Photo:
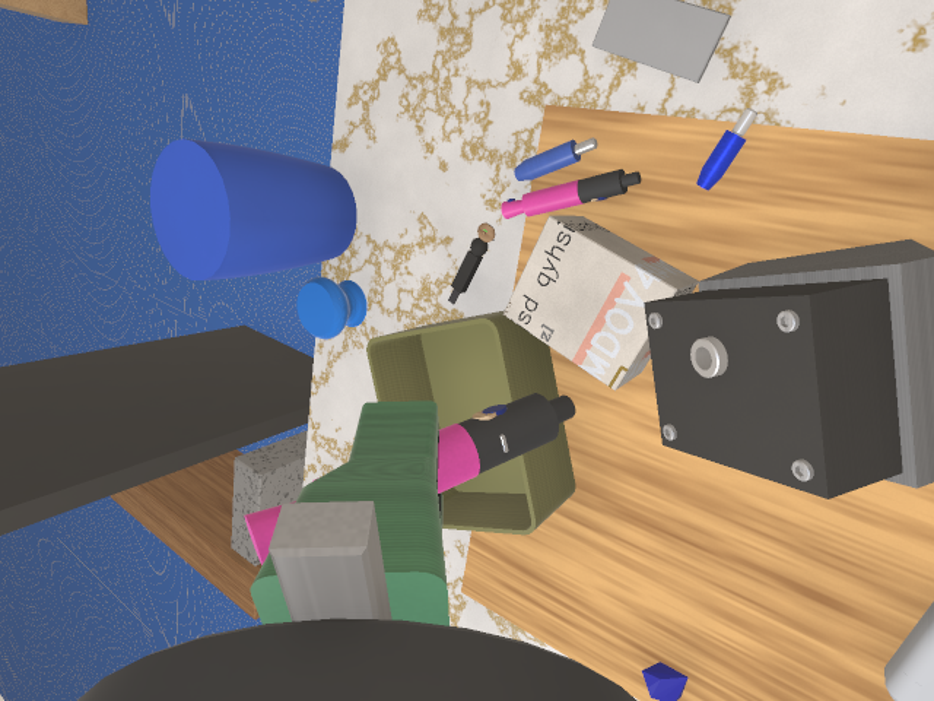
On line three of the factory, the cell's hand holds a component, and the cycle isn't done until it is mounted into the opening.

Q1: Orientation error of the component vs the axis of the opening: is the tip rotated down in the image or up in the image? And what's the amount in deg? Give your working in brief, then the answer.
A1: Tip at [567, 406]
50 mm back along its center line: [377, 487]
If it were straight, that would be at [361, 457]
The difference has a component of 31.4 px down in the image
At about 4.87 px/mm, that's 31.4 / 4.87 = 6.4 mm
Its back end leans asin(6.4 / 50) = 7° that way, so its tip points up in the image
Final answer: Up, 7°
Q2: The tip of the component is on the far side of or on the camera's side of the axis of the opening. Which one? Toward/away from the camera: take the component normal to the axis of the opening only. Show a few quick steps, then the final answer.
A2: Tip at [567, 406], opening at [703, 358]
Gap along the axis ≈ 42.1 mm
Pushed straight in, it lands at [710, 370]
Its miss has a component of 3.4 px towards the camera
Scale that way ≈ 2.57 px/mm
Offset = 3.4 / 2.57 = 1.3 mm
Final answer: Camera's side
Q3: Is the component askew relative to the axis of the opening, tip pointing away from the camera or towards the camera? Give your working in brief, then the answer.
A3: If it were straight, the component would be seen about 64° from end-on
It's seen about 55° from end-on
Its back end leans 64 - 55 = 9° towards the camera, so its tip points away from the camera
Final answer: Away
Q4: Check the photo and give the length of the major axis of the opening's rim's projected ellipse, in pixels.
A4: 24 px
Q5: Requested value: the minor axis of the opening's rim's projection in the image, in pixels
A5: 16 px
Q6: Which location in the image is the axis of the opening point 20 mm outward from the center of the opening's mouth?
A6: [638, 374]
